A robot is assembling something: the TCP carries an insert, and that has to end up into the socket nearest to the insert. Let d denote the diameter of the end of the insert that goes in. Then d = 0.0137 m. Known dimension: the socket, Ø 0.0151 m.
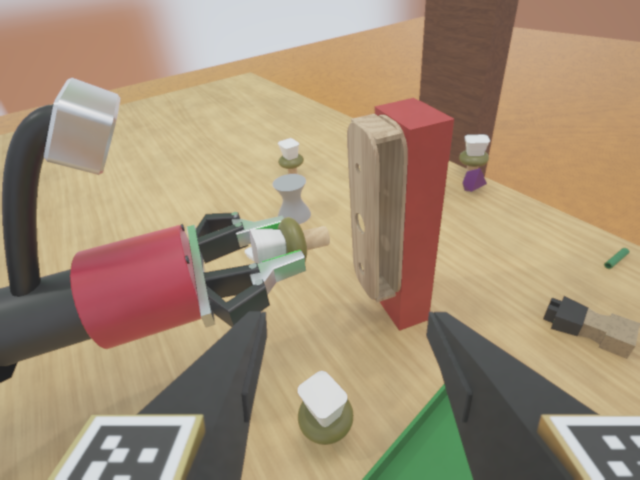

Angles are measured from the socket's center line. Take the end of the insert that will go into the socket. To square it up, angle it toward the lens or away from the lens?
Toward the lens
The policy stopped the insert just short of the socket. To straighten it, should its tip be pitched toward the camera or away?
Its tip should be pitched toward the camera.
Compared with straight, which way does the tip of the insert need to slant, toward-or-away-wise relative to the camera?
Toward the camera
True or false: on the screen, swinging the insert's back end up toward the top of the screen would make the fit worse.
True
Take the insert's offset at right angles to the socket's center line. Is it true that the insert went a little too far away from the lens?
No
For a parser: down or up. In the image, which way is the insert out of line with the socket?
down
